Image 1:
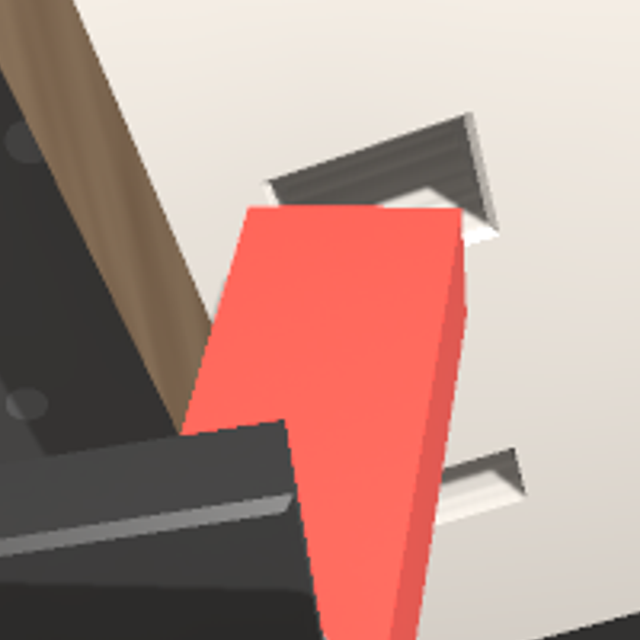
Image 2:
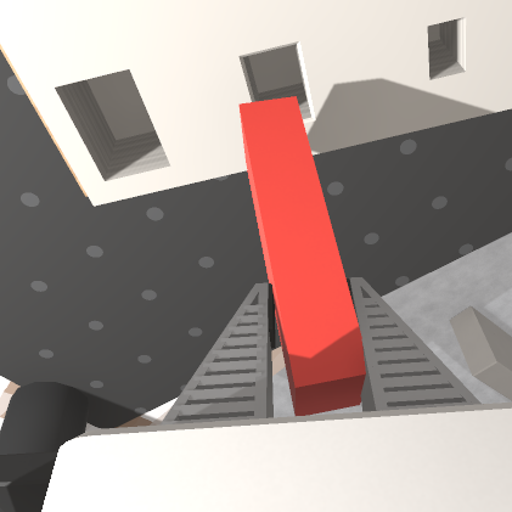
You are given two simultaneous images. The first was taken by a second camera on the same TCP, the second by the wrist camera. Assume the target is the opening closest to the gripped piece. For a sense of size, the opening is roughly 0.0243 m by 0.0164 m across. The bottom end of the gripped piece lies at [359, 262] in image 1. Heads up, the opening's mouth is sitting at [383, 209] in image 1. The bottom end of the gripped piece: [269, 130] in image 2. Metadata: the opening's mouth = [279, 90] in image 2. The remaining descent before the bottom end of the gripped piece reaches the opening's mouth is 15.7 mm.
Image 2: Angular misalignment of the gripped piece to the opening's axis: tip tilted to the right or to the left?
Left
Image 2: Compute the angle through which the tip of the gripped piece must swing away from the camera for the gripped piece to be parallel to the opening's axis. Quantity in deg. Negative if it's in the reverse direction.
+18
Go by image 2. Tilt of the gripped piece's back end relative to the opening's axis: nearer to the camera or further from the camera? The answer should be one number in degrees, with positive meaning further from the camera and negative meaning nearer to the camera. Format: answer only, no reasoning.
+18
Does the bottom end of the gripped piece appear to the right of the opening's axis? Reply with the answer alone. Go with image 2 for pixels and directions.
No
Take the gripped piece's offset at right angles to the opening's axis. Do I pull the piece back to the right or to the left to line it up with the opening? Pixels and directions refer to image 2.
right
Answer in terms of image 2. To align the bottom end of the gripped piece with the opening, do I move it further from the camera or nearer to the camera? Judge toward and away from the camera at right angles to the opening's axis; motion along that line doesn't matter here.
Nearer
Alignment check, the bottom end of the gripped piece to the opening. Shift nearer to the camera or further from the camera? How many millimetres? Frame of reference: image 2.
Nearer, 4.6 mm
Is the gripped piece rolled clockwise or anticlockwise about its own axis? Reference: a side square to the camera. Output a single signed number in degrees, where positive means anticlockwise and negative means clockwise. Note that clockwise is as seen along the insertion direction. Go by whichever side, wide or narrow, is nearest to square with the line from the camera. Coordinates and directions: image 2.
-7
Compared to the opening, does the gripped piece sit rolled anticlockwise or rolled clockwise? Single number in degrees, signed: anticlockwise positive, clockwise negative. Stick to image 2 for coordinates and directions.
-9
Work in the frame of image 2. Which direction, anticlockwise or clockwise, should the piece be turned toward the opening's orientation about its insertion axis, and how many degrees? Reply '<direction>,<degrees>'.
anticlockwise,9
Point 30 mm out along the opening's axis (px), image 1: [427, 363]
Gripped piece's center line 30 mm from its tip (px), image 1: [315, 460]
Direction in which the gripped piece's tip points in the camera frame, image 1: [0.20, -0.80, 0.56]
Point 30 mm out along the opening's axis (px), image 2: [288, 138]
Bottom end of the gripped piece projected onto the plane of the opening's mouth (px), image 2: [266, 106]
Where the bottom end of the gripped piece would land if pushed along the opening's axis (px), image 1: [340, 186]
